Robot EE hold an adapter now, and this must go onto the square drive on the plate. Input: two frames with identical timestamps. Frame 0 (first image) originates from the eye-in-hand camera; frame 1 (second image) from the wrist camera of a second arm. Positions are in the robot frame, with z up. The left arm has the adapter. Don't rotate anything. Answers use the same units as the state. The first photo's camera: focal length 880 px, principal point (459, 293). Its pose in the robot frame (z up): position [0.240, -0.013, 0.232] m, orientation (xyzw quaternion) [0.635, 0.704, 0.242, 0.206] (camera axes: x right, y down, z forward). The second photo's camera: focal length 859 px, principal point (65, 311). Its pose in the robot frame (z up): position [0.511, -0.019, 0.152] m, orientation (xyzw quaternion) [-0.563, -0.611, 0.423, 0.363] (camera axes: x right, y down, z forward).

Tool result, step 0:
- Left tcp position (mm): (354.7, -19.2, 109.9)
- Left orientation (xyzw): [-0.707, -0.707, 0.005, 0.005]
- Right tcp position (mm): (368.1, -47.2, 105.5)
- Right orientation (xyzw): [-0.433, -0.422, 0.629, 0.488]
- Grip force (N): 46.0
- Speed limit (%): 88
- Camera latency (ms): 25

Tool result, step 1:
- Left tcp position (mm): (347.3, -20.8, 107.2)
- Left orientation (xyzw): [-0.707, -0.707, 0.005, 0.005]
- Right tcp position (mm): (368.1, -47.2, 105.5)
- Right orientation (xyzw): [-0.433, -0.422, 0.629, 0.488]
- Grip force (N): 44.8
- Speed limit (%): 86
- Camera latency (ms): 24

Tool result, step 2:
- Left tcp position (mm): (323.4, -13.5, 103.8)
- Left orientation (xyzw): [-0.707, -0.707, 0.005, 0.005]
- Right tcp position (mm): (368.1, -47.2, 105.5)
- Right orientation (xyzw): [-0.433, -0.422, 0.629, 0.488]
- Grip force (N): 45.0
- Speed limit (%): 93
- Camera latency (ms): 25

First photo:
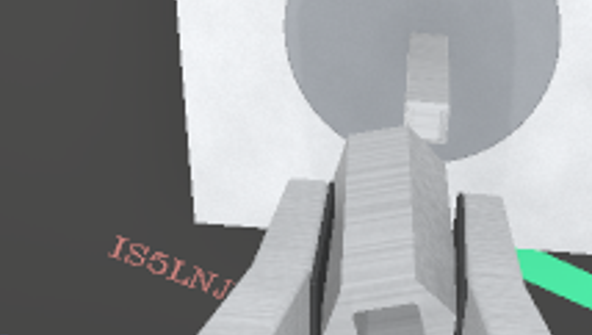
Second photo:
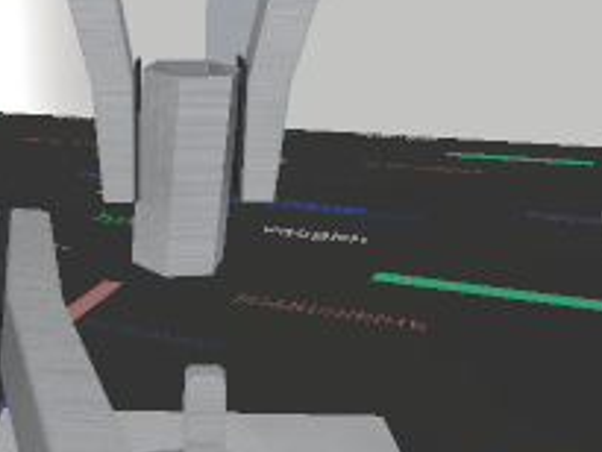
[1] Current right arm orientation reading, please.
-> [-0.433, -0.422, 0.629, 0.488]

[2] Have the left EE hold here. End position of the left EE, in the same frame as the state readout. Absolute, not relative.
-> (323.4, -13.5, 103.8)

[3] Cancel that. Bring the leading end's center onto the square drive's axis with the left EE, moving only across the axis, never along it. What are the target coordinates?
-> (326.6, -6.5, 103.8)

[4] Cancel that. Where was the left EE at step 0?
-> (354.7, -19.2, 109.9)
